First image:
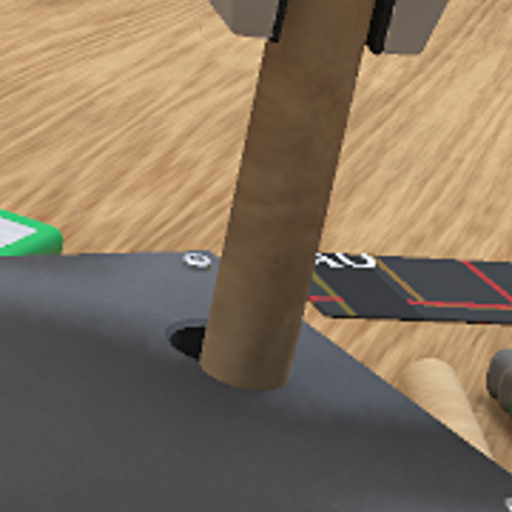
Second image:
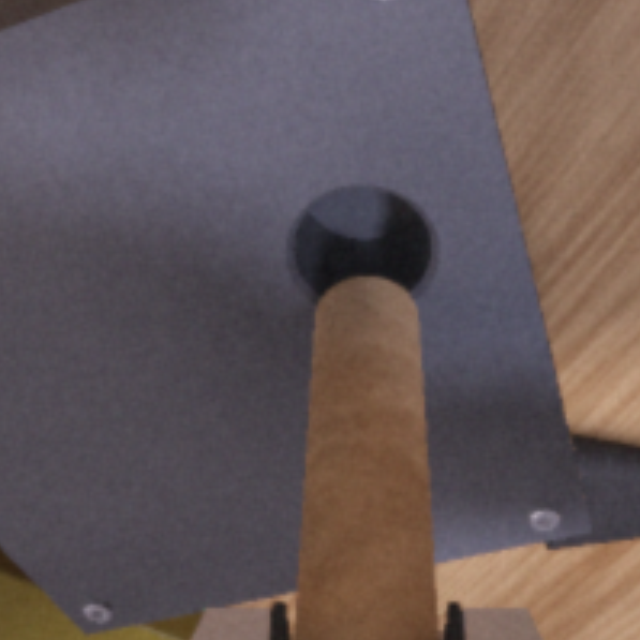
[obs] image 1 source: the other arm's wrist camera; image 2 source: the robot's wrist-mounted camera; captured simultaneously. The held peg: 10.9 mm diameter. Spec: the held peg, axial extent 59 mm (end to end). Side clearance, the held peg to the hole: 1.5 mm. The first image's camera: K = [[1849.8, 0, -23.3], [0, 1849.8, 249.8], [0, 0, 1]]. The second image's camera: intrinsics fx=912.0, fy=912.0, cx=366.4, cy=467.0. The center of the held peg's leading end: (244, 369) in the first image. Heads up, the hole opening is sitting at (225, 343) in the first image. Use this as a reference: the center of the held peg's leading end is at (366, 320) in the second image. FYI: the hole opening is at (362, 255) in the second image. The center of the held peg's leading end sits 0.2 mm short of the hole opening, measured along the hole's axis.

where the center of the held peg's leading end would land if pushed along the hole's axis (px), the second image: (366, 319)

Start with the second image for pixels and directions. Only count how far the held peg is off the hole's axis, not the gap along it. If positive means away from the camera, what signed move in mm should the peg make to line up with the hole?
-7.8 mm
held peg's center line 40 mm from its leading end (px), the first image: (313, 48)
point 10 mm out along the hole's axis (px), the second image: (362, 315)
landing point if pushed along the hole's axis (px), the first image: (243, 371)
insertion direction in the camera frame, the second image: [0.00, -0.71, 0.70]
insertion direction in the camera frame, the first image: [-0.14, 0.93, 0.35]
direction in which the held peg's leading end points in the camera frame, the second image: [0.00, -0.71, 0.70]

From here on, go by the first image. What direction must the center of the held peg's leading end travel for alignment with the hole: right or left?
left

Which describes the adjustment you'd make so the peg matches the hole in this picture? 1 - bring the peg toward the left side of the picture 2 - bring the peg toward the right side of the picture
1

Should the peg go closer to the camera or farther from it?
Farther
